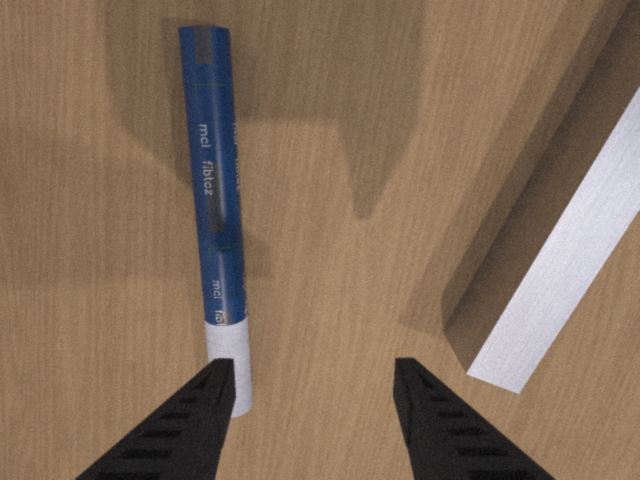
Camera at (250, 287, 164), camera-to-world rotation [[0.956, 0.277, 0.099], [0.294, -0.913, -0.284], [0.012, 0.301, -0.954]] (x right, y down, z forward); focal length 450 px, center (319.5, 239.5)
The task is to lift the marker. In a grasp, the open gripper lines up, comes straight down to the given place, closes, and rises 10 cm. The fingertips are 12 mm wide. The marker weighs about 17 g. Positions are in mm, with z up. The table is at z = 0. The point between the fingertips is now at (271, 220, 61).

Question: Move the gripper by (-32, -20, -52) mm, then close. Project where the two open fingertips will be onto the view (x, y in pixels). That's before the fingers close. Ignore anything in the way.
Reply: (164, 318) and (275, 318)

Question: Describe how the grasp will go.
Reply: It's held firmly, and lifts cleanly.
